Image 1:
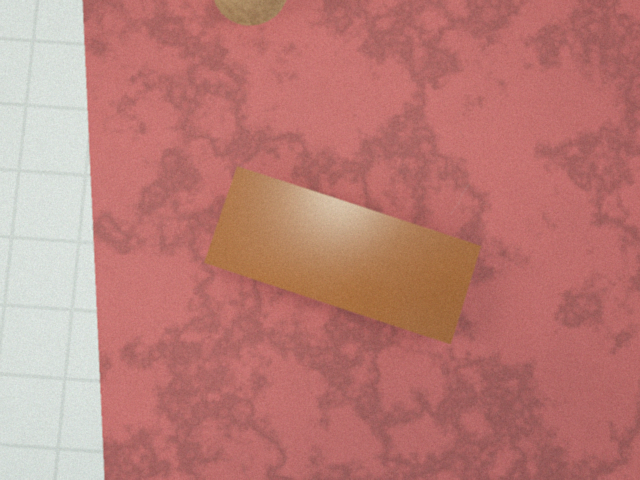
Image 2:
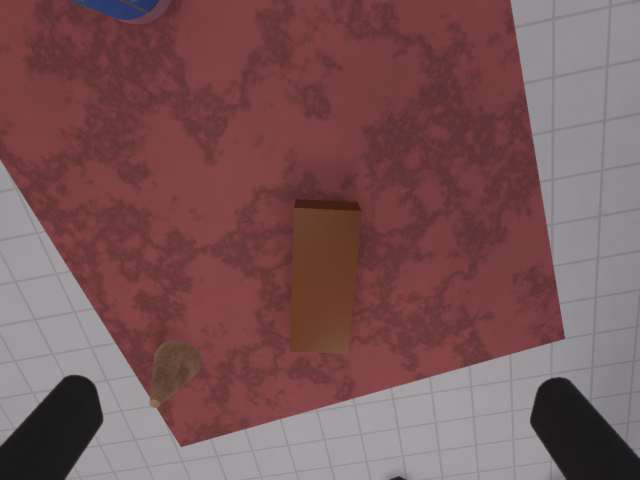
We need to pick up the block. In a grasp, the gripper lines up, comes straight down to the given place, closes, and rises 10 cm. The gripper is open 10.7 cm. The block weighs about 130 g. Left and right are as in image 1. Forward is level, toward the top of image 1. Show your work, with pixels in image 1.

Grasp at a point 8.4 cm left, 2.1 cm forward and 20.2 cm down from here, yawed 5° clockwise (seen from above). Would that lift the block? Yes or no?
Open fingertips: (251, 336) and (326, 141)
Their height above the table: 0.6 cm
Way in: clear.
The fingers overlap it by 1.9 cm from their tips.
Width at the pads: 4.7 cm
Once gripped, the pads press on it head-on.
Weight: about 130 g
Center of mass: (341, 254), 2.7 cm horizontally from the middle of where it's gripped
The pads can hold that.
Answer: Yes
